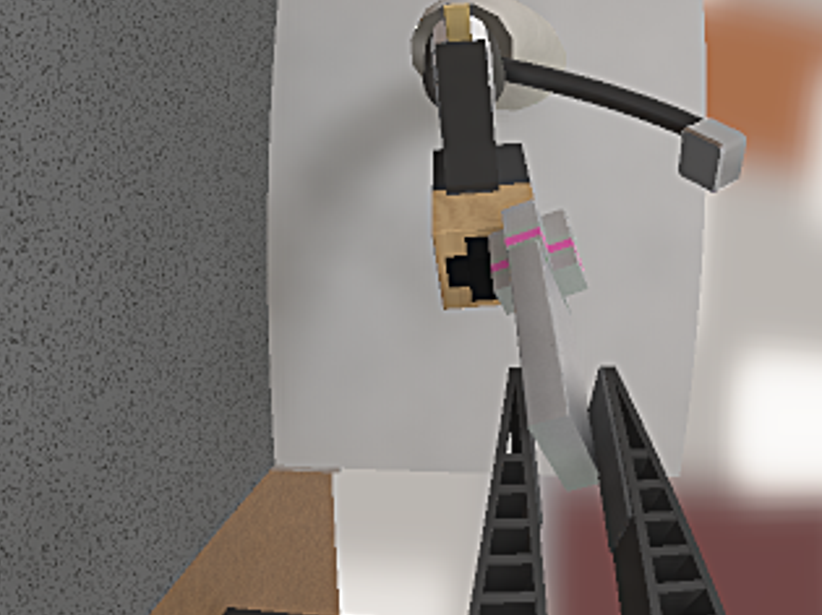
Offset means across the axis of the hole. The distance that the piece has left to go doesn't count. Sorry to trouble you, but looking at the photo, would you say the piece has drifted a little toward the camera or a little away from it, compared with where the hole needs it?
toward
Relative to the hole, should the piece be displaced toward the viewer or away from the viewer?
Away from the viewer
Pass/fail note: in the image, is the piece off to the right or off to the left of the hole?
Off to the right
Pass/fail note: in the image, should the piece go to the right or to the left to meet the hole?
To the left
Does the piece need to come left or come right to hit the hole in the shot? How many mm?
Left, 14.1 mm
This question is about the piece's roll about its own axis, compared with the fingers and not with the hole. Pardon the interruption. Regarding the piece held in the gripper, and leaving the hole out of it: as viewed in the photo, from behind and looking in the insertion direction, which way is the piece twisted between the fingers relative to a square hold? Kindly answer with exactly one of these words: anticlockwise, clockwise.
anticlockwise
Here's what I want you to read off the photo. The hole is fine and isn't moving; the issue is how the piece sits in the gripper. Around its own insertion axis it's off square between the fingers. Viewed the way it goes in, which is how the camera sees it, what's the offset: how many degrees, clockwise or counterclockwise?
24 degrees counterclockwise
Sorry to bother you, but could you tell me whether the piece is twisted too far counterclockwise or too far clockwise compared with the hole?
Counterclockwise
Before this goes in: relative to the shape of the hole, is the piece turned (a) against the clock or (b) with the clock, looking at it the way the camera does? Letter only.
a
